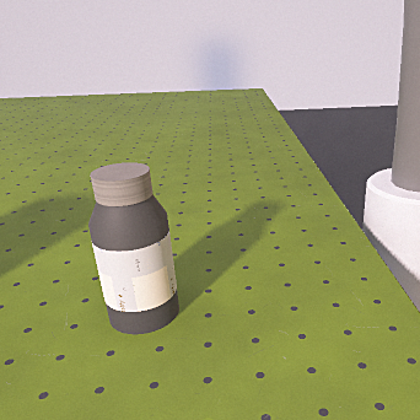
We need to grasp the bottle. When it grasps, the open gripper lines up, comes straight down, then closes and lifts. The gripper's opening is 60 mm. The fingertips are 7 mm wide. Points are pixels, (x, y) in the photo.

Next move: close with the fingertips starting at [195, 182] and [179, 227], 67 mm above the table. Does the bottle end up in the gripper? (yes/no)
no
